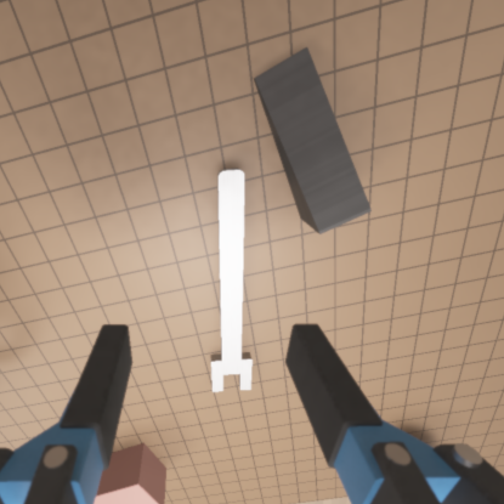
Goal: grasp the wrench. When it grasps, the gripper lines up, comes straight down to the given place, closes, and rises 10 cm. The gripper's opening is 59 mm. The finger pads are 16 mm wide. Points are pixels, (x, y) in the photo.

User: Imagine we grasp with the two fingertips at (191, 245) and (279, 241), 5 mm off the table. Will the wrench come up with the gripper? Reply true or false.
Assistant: true
